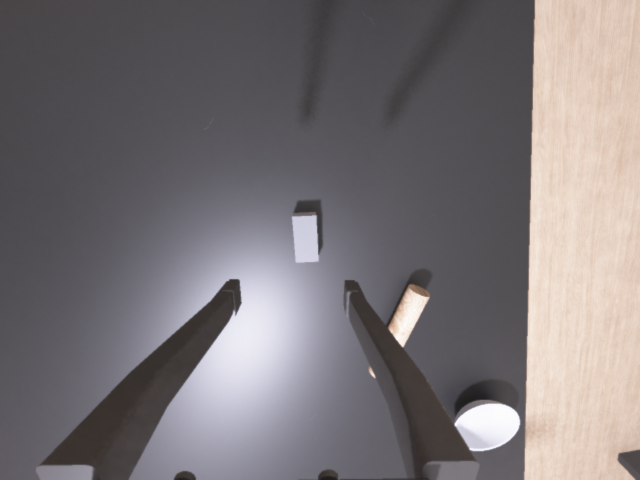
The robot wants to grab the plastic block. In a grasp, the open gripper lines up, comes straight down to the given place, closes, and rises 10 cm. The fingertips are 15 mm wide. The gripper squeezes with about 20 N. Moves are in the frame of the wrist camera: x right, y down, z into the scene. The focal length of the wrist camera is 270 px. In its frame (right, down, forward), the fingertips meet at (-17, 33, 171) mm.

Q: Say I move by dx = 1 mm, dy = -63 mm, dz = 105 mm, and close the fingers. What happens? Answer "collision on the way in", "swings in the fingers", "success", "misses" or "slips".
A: success
